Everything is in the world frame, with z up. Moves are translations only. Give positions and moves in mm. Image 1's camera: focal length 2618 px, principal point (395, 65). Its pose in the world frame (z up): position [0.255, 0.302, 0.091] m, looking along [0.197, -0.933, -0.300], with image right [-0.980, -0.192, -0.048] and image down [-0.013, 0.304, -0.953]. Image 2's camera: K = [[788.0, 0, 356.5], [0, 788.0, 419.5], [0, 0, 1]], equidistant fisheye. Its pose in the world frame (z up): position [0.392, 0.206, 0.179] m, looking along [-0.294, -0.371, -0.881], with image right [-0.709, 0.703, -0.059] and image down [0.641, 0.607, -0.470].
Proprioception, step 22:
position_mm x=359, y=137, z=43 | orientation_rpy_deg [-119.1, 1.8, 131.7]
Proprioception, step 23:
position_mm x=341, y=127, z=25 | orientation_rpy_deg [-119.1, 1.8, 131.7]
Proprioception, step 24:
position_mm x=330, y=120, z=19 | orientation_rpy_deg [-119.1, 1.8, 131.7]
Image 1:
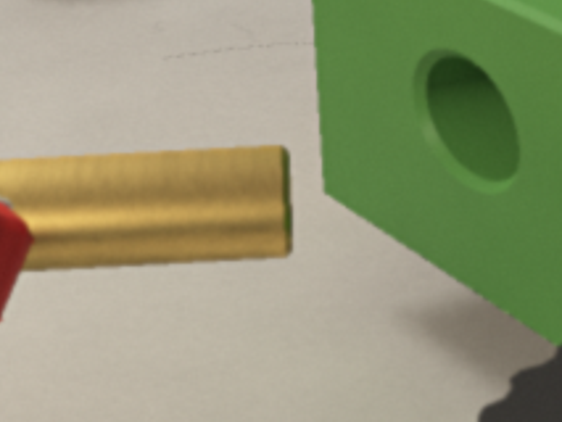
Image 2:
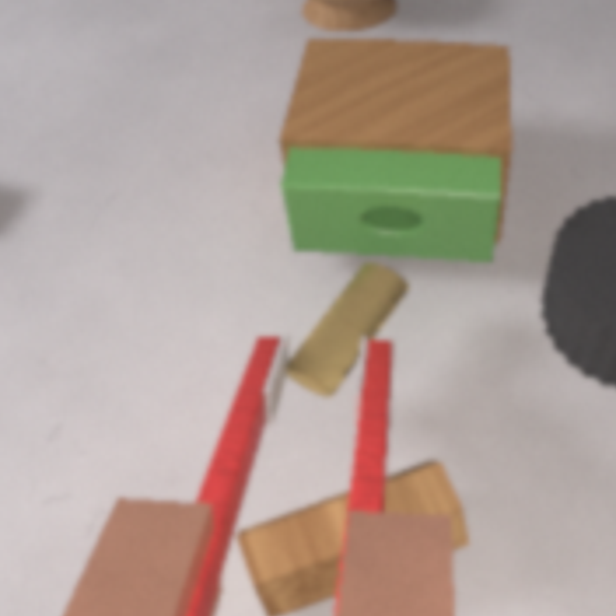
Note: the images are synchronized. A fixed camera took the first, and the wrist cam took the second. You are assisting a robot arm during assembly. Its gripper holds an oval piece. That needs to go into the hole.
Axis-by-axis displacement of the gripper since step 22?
x=-29, y=-17, z=-24

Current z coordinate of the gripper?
19 mm
